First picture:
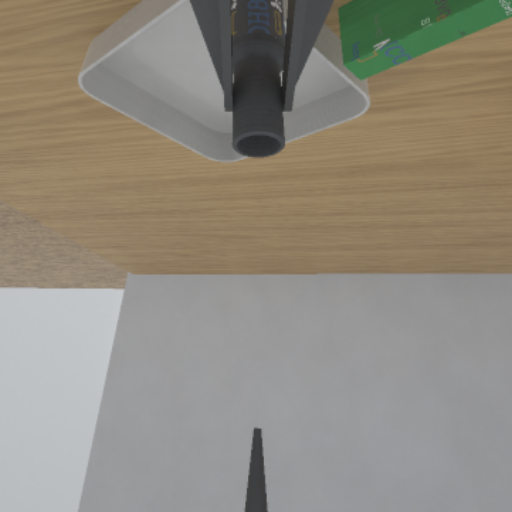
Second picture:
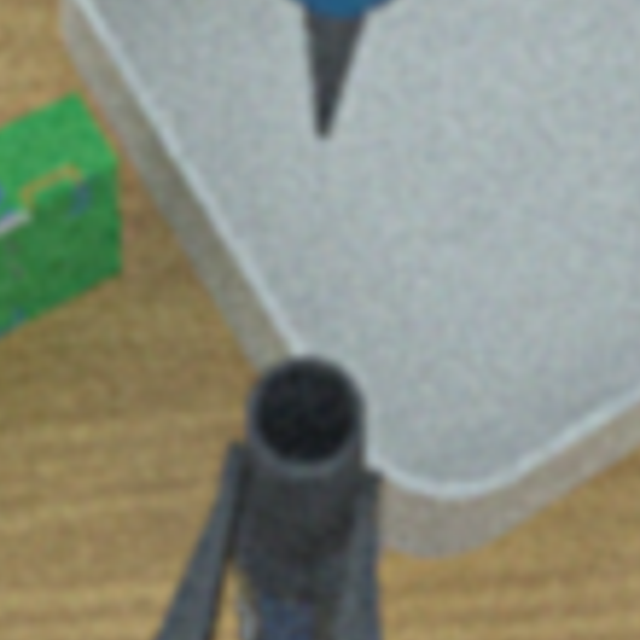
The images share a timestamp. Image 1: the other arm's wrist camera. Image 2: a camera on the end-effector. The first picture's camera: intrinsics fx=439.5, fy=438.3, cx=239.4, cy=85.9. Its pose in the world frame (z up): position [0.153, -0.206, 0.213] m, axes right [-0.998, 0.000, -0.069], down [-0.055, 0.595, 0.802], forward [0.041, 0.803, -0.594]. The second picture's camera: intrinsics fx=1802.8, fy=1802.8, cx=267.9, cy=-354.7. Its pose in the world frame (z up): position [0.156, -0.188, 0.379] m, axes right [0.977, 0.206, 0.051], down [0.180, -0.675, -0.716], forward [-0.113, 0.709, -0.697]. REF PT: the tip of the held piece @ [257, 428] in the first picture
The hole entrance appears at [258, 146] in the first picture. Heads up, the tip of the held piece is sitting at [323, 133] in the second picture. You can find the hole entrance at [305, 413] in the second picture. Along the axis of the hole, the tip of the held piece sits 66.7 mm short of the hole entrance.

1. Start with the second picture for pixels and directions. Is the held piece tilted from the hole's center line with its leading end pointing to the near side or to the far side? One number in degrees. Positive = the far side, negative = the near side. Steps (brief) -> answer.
If it were straight, the held piece would be seen about 31° from end-on
It's seen about 33° from end-on
Its rear end leans 33 - 31 = 2° to the far side, so its leading end points to the near side
Answer: -2
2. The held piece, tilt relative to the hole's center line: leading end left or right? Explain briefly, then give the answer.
Leading end at [323, 133]
10 mm back along its center line: [328, 75]
If it were straight, that would be at [323, 78]
The difference has a component of 5.0 px right
At about 10.2 px/mm, that's 5.0 / 10.2 = 0.5 mm
Its rear end leans asin(0.5 / 10) = 3° that way, so its leading end points left
Answer: Left
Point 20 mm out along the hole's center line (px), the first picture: [260, 210]
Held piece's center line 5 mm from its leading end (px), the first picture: [257, 459]
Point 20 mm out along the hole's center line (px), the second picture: [305, 341]
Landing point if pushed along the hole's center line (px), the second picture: [320, 414]
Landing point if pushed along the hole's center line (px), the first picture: [252, 146]
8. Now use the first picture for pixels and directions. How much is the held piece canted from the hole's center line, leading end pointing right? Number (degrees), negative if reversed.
3
